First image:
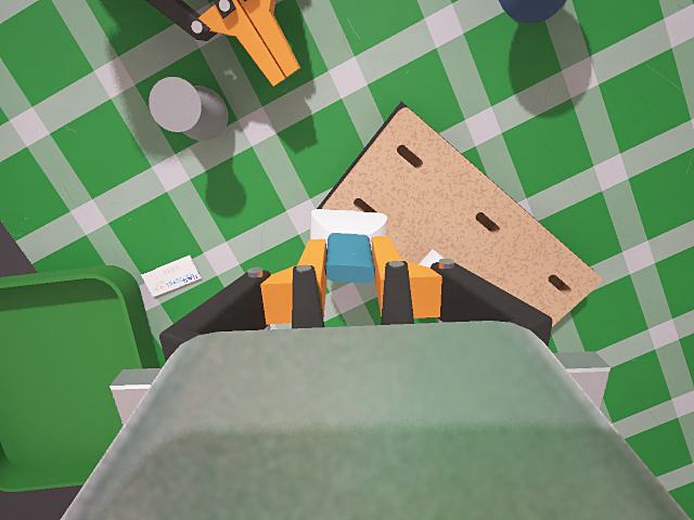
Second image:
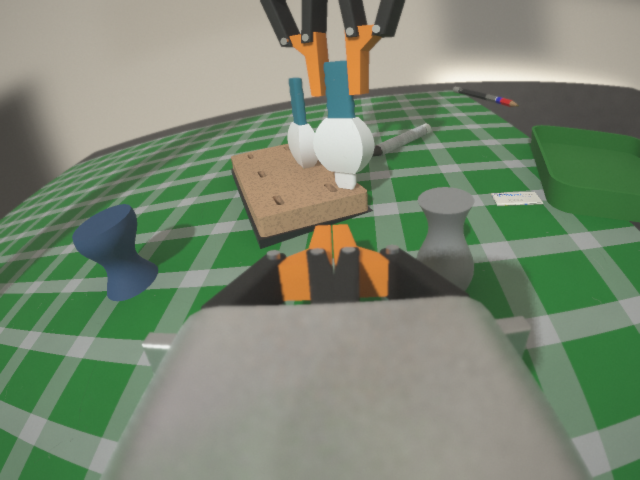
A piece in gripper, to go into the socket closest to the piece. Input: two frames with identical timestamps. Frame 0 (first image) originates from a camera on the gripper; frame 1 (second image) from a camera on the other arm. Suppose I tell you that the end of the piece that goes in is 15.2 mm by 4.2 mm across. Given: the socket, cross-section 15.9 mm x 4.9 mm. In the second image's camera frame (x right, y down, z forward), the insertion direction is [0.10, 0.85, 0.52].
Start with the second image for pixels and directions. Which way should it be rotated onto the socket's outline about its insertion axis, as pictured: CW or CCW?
CW
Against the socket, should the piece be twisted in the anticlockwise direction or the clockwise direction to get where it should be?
clockwise
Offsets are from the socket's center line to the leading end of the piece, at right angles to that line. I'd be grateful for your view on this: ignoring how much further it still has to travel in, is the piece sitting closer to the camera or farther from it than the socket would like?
closer
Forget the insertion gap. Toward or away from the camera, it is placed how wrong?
Too much toward the camera
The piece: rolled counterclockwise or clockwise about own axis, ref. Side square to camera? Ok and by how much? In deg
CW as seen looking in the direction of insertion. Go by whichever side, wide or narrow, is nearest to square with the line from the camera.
clockwise, 33 degrees
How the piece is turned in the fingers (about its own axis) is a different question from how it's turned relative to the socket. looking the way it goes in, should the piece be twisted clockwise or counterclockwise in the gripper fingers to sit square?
counterclockwise
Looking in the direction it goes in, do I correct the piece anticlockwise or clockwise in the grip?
anticlockwise
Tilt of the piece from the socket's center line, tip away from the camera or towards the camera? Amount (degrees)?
towards, 5 degrees
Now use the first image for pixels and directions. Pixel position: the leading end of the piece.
(347, 213)
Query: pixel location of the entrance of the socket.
(366, 209)
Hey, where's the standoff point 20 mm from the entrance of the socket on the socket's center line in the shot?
(367, 216)
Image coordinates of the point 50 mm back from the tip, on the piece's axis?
(348, 245)
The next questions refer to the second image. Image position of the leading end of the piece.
(346, 187)
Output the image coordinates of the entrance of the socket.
(330, 187)
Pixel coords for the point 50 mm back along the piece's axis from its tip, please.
(340, 108)
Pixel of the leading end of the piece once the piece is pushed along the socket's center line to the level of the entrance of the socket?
(346, 188)
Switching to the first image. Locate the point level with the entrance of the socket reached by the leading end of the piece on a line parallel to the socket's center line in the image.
(347, 213)
